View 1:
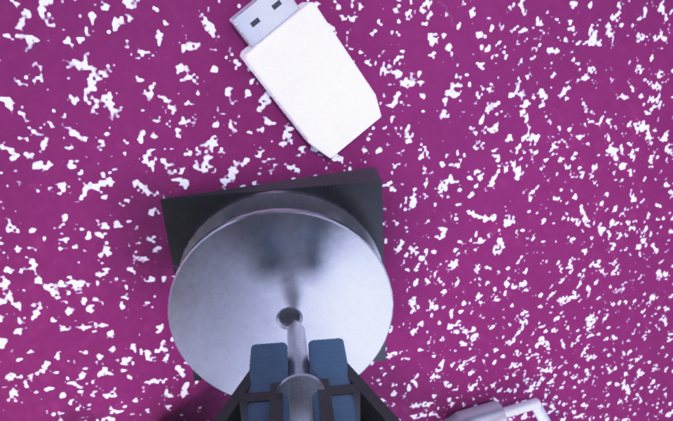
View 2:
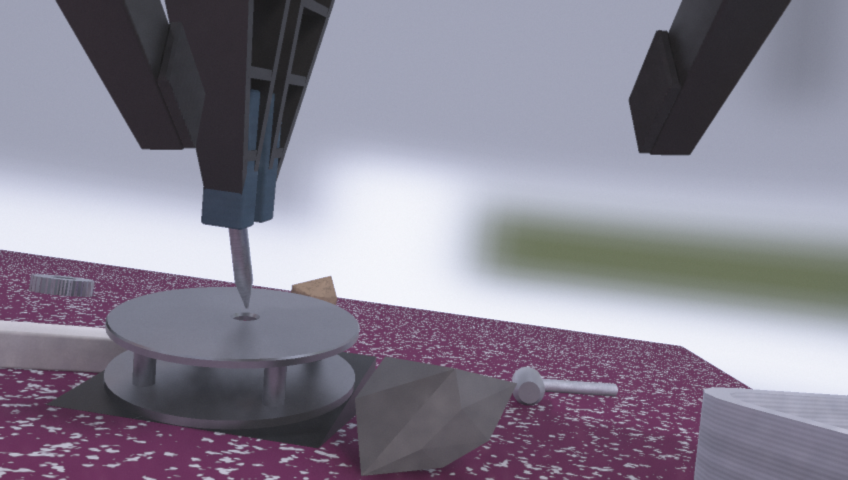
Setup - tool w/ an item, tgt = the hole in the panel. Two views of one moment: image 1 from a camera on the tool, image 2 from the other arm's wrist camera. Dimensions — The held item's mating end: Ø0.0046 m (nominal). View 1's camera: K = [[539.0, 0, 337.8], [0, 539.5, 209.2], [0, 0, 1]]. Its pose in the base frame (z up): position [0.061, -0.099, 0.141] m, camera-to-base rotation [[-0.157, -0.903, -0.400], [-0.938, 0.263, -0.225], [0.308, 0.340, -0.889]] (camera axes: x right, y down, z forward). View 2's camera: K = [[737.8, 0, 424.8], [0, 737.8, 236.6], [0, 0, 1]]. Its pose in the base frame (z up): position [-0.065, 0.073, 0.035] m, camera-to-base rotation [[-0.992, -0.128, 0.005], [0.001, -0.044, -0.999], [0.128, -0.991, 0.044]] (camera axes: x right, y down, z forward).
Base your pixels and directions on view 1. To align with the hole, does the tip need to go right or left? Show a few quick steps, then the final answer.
Tip at (295, 320), hole at (289, 318)
Gap along the axis ≈ 1.7 mm
Pushed straight in, it lands at (295, 317)
Its miss has a component of 5.7 px right
Scale that way ≈ 3.73 px/mm
Offset = 5.7 / 3.73 = 1.5 mm
So: Left
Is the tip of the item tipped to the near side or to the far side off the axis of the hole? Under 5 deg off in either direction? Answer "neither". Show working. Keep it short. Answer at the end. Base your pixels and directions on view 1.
If it were straight, the item would be seen about 33° from end-on
It's seen about 22° from end-on
Its back end leans 33 - 22 = 11° to the near side, so its tip points to the far side
So: Far side
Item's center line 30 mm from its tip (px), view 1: (299, 375)
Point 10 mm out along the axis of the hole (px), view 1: (290, 340)
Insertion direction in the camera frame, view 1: [-0.10, -0.37, 0.93]
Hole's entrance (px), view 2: (245, 316)
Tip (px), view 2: (247, 308)
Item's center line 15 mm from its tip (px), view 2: (240, 249)
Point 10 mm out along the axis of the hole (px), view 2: (247, 277)
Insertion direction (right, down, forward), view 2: [-0.10, 0.98, 0.17]
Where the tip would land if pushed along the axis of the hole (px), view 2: (246, 314)
